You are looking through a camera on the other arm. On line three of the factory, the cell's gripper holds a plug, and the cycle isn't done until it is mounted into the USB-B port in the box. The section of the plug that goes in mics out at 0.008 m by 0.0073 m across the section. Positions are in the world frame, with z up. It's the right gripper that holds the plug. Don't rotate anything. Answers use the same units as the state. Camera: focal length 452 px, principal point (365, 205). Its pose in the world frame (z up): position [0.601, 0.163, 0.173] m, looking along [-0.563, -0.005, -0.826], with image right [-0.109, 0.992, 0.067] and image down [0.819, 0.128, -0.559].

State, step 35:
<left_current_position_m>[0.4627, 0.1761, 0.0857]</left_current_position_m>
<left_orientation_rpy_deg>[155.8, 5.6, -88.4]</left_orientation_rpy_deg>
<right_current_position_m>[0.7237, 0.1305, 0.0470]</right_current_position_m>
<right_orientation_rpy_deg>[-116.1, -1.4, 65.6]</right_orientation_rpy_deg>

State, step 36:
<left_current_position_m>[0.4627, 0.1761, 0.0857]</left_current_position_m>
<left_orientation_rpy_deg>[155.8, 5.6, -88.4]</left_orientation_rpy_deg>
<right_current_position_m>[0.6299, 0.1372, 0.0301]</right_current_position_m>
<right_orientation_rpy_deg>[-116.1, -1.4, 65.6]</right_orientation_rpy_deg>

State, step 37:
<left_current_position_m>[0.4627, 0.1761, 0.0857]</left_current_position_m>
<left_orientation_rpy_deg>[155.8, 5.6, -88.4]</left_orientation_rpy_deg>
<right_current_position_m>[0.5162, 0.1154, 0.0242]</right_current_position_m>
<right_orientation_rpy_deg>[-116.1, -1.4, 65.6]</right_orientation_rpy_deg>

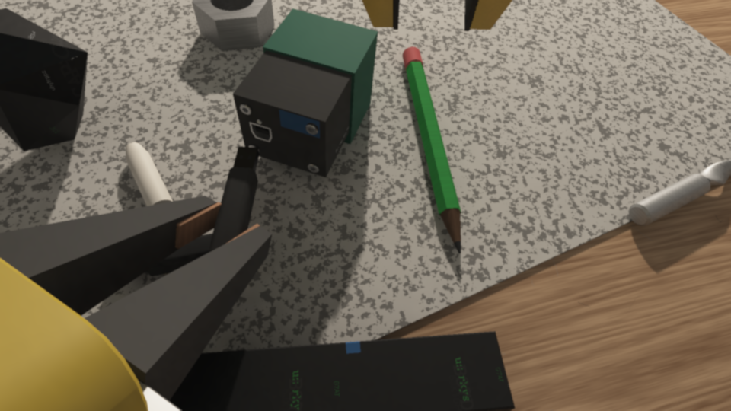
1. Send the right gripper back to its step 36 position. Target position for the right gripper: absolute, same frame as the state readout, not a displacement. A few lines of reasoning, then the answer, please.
Now at [0.5162, 0.1154, 0.0242]
Move by [0.1137, 0.0218, 0.0059]
x: 0.5162 + 0.1137 = 0.6299
y: 0.1154 + 0.0218 = 0.1372
z: 0.0242 + 0.0059 = 0.0301
Answer: [0.6299, 0.1372, 0.0301]

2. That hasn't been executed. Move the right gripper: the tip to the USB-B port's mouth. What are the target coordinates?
[0.5054, 0.1179, 0.0253]
